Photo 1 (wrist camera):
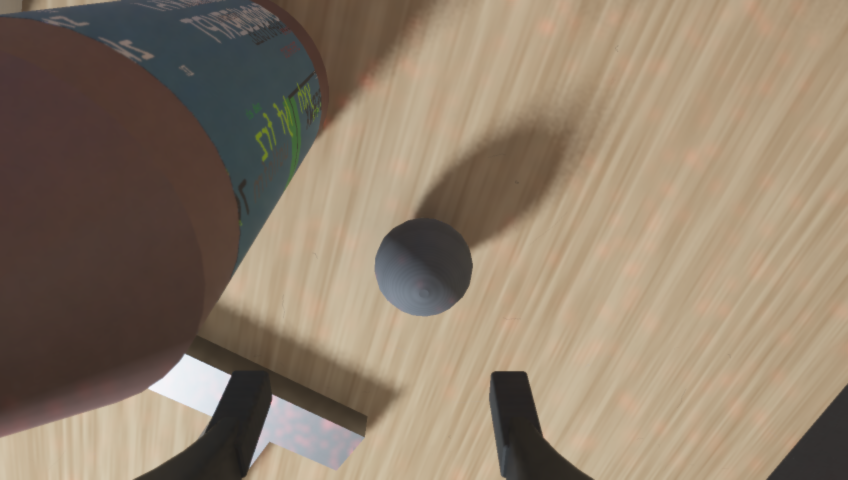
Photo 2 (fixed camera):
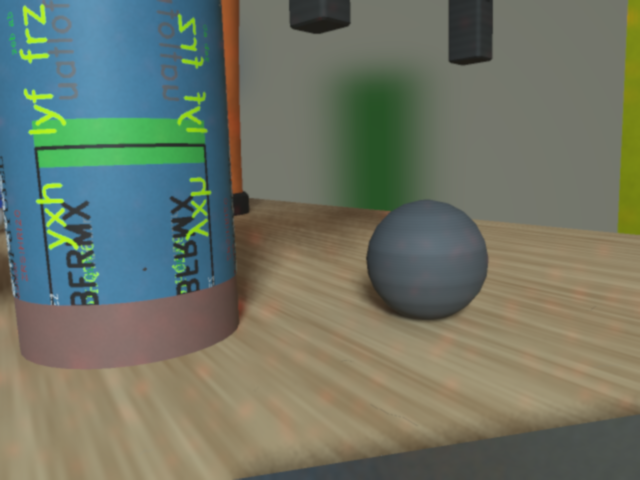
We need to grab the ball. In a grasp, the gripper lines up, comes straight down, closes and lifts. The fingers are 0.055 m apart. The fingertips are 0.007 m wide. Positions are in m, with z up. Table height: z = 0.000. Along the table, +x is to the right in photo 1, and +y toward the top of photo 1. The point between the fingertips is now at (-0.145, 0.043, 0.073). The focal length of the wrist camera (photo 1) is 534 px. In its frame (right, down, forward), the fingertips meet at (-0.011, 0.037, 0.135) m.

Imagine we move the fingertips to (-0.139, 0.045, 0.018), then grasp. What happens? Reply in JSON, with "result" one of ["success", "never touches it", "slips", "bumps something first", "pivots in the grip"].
{"result": "success"}

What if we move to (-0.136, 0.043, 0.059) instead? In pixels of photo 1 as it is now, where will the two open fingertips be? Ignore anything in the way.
(318, 349) and (518, 350)

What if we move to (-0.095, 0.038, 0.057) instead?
(464, 359) and (658, 359)

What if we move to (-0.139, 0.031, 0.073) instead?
(300, 419) and (510, 419)

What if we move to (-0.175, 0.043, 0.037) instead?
(203, 304) and (379, 304)
